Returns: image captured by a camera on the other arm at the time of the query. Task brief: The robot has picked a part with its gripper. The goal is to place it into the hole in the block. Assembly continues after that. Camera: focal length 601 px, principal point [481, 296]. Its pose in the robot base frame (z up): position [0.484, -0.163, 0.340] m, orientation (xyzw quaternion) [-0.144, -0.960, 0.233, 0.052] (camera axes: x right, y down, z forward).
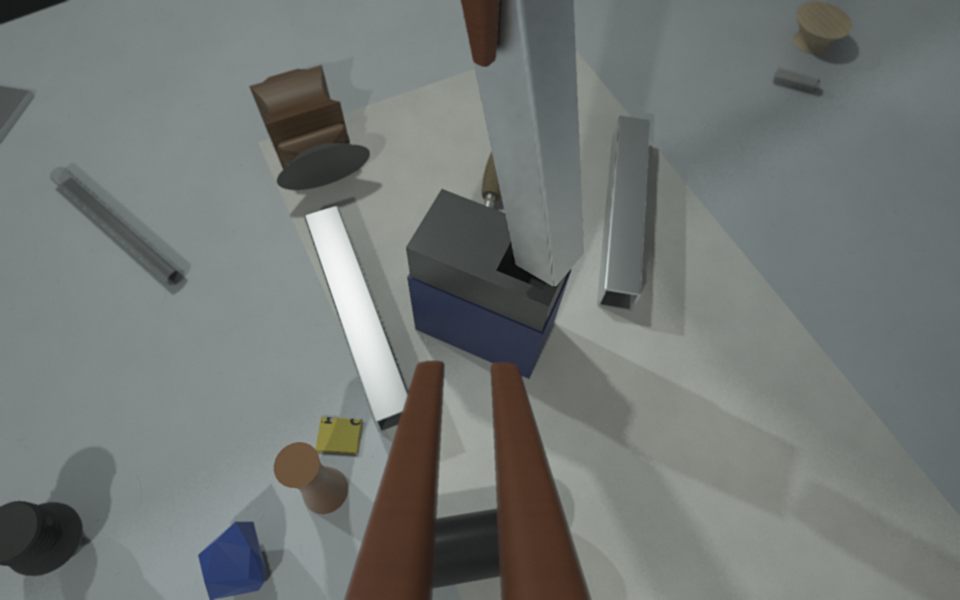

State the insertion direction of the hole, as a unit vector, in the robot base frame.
[0.00, 0.00, -1.00]
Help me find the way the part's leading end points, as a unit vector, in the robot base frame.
[-0.17, 0.13, -0.98]
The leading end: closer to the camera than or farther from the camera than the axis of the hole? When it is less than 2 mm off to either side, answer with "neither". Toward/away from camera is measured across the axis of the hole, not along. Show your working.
Leading end at [549, 257], hole at [529, 260]
Gap along the axis ≈ 14.4 mm
Pushed straight in, it lands at [544, 275]
Its miss has a component of 11.5 px closer to the camera
Scale that way ≈ 2.06 px/mm
Offset = 11.5 / 2.06 = 5.6 mm
Answer: Closer
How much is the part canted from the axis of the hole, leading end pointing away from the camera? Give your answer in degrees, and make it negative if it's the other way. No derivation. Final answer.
-1
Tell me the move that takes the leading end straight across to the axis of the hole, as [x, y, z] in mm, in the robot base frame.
[3.9, -8.8, 0.0]
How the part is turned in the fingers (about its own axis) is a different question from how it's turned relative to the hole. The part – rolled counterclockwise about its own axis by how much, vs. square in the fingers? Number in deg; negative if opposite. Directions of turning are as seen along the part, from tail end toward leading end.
0
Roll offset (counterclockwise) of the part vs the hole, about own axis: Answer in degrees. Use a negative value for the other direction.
-15
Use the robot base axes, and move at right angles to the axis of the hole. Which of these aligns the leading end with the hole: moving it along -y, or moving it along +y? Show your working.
Move right ≈ -7.8 mm, along [-0.86, 0.51, 0.00]
Move farther from the camera ≈ 5.5 mm, along [-0.51, -0.86, 0.00]
y: -7.8 × 0.51 + 5.5 × -0.86 = -8.7 mm
Answer: -y
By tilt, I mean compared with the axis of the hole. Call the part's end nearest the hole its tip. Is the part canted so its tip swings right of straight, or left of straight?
Right
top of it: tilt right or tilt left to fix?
right
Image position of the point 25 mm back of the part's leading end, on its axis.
[544, 217]
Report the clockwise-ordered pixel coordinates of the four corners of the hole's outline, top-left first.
[515, 232], [561, 250], [543, 289], [495, 270]
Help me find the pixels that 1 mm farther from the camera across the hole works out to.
2.0
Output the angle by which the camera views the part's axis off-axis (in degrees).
35
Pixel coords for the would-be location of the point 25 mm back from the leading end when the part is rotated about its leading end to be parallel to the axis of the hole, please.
[558, 220]
